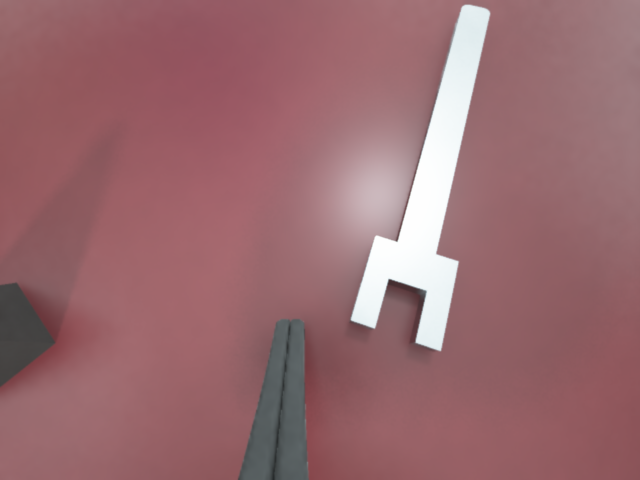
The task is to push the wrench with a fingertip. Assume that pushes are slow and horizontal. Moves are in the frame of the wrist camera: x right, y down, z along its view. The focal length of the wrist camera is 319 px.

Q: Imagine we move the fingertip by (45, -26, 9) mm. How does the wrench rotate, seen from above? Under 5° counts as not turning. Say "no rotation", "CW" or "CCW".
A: CCW
